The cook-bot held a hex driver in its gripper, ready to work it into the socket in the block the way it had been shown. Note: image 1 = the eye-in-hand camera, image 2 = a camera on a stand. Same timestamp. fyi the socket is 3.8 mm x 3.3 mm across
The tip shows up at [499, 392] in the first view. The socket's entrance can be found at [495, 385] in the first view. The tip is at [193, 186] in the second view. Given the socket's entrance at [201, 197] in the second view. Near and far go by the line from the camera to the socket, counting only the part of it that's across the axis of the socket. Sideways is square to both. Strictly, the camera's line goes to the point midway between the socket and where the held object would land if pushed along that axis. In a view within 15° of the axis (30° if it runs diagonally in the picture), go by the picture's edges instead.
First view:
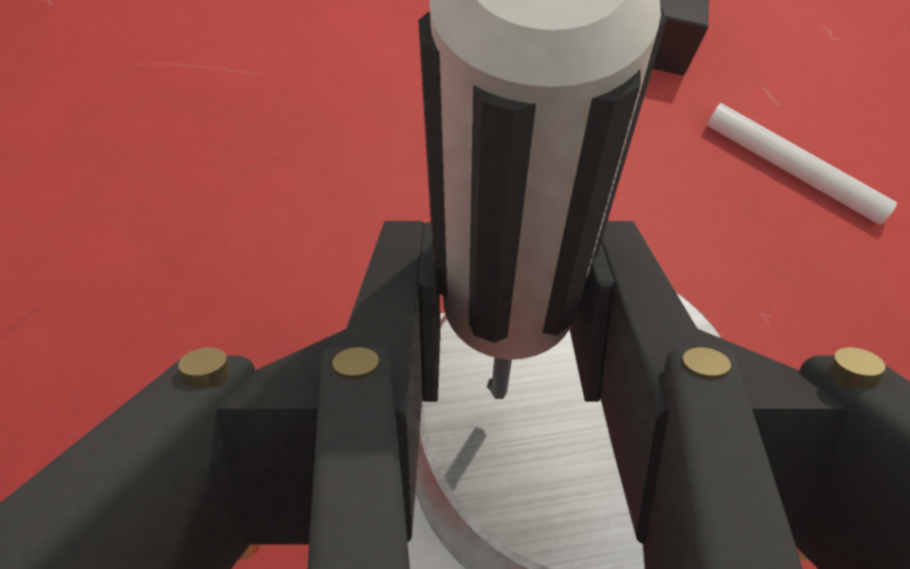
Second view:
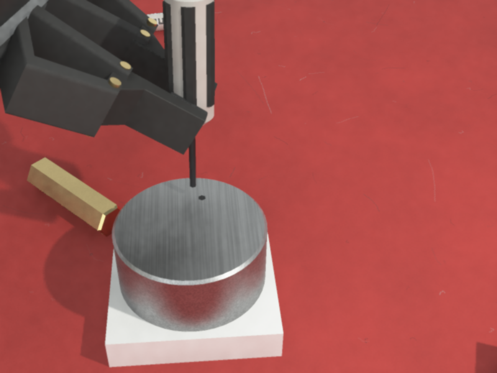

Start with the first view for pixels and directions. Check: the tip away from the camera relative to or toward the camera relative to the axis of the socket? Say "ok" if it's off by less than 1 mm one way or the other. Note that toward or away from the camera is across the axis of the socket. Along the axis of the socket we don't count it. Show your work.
The first view: tip at [499, 392], socket at [495, 385]
The second view: tip at [193, 186], socket at [201, 197]
Let g be the gap along the axis, d the offset away from the first view's camera, and s the offset to the right in the first view
s ≈ 1.1 mm
In the first view it looks -1.0 mm out along the axis: 0.4 g + 0.92 d - 0.01 s = -1.0
In the second view it looks 5.6 mm out along the axis: 0.76 g - 0.35 d - 0.55 s = 5.6
Solving: g = 6.4 mm, d = -3.9 mm
=> toward
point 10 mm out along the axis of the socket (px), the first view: [503, 365]
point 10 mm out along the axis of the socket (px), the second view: [201, 181]
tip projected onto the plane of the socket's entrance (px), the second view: [193, 196]
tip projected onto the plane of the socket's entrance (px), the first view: [493, 404]
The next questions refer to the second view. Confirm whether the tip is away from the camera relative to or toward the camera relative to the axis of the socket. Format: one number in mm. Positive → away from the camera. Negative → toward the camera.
1.2
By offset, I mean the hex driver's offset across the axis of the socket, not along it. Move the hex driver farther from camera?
No
